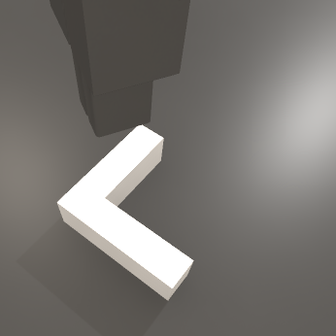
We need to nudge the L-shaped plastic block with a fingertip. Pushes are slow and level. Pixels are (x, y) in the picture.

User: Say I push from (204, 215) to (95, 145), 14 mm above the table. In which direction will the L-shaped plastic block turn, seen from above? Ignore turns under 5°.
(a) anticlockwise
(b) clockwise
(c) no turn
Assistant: a
